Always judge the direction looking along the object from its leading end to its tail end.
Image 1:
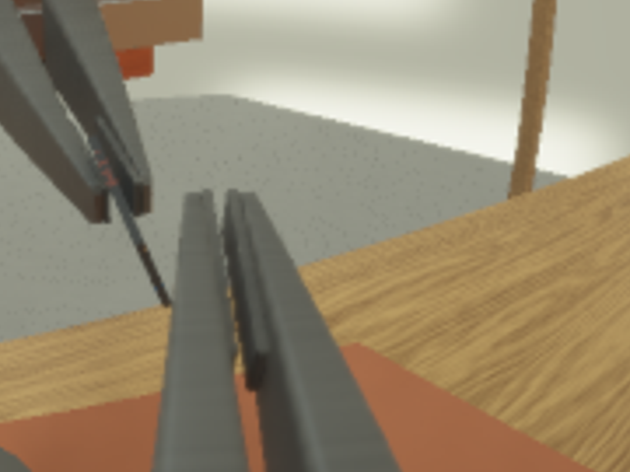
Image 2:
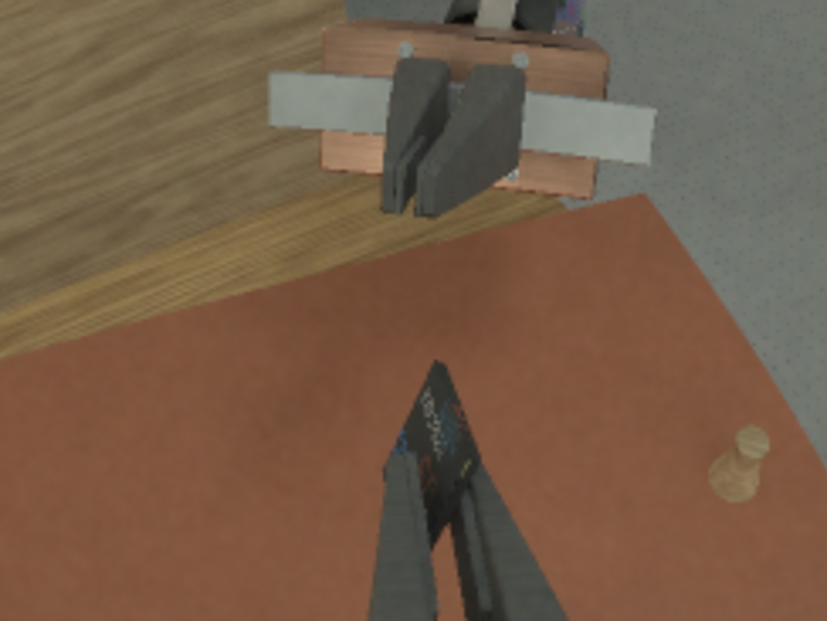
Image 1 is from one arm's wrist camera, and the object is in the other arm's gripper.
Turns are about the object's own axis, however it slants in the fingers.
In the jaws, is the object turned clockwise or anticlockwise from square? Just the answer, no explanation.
anticlockwise
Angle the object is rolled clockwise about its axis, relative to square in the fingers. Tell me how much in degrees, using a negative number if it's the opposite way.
-20
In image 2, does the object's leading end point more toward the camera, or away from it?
away
